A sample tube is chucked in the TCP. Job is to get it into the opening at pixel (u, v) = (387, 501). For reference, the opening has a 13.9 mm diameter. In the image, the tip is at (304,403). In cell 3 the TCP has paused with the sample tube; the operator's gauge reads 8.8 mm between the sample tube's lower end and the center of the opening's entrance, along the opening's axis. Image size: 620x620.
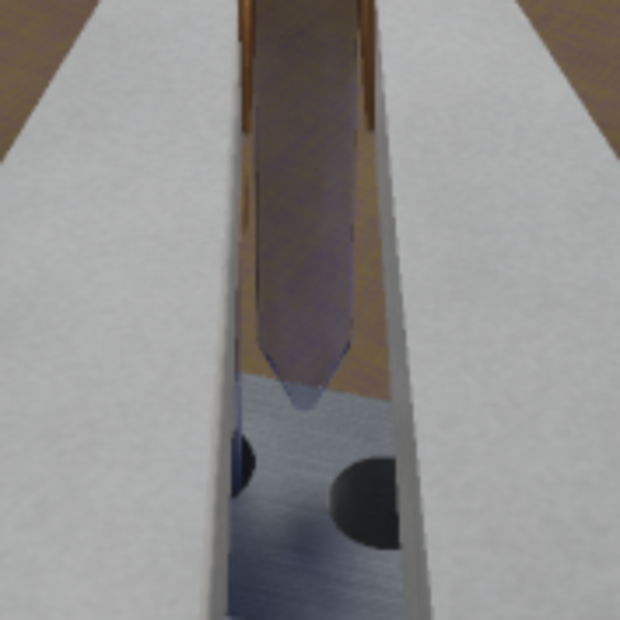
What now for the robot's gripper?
Swing the sample tube's upper end 5° toward the camera, pivoting on its tip. Shift the sample tube 9.9 mm right and 6.5 mm toward the camera. Then push it straight in.
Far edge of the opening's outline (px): (388,456)
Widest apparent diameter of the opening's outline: 121 px
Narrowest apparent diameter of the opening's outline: 93 px
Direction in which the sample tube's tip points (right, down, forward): [-0.01, 0.88, 0.48]
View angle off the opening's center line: 41°
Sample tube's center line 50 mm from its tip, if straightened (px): (308,46)
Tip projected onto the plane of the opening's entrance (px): (303,456)
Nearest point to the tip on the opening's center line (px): (390,448)
